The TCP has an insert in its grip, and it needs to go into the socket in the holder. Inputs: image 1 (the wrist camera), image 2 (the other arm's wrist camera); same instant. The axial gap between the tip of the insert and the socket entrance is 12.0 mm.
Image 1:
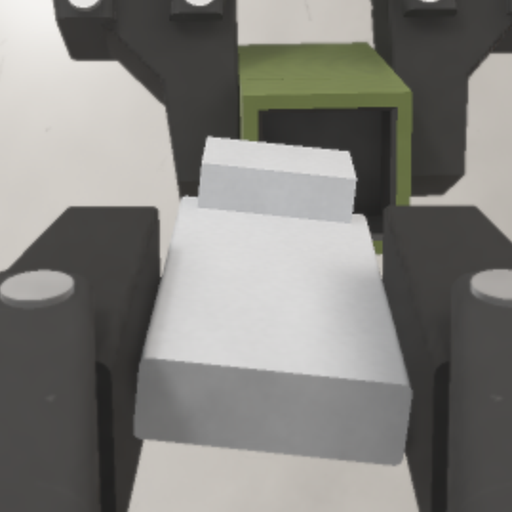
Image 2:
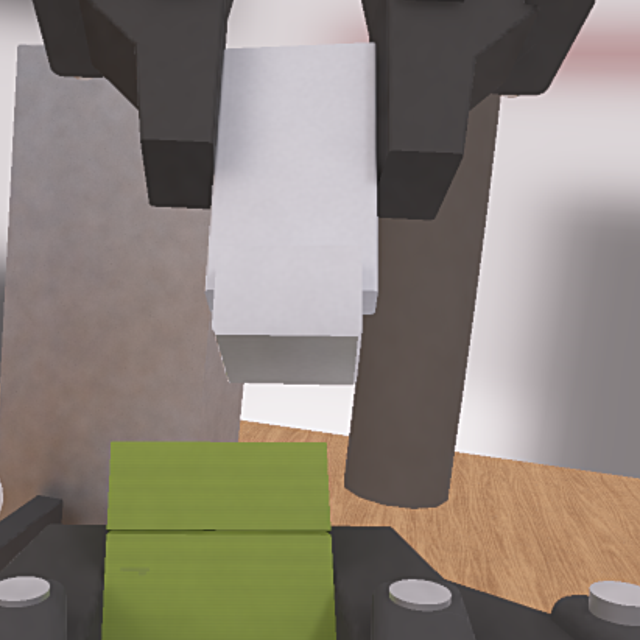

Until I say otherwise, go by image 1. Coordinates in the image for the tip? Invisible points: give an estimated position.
(270, 209)

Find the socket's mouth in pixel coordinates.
(327, 175)

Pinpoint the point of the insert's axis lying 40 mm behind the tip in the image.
(271, 403)

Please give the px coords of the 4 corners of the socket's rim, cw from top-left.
(263, 114), (392, 111), (390, 235), (264, 239)

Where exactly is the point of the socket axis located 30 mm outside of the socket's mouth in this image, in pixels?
(367, 275)

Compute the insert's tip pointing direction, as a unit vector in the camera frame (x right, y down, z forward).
[0.02, -0.16, 0.99]

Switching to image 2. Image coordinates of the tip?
(288, 361)

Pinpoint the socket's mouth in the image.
(218, 468)

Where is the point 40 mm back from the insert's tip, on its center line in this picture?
(298, 69)

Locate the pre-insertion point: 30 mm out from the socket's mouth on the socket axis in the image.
(218, 219)

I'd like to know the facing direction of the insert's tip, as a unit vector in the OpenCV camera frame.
[-0.08, 0.93, -0.37]

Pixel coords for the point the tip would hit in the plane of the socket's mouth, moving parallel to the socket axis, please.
(291, 468)

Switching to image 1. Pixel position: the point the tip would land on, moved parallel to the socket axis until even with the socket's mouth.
(264, 176)

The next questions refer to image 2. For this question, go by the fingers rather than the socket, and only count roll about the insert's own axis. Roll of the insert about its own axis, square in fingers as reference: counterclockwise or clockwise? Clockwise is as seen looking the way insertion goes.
Clockwise

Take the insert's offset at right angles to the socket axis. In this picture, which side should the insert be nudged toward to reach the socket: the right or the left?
It should be nudged toward the left.

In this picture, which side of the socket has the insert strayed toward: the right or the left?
It has strayed toward the right.

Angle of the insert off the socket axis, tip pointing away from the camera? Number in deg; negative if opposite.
0

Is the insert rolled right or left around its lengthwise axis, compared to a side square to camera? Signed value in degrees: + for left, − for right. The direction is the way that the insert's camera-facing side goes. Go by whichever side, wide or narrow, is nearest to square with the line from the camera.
3

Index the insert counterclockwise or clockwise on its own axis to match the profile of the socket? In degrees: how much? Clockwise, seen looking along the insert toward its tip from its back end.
Counterclockwise, 6 degrees

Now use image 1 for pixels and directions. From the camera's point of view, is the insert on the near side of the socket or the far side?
The near side.

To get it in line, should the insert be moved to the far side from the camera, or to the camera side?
To the far side from the camera, 2.3 mm.
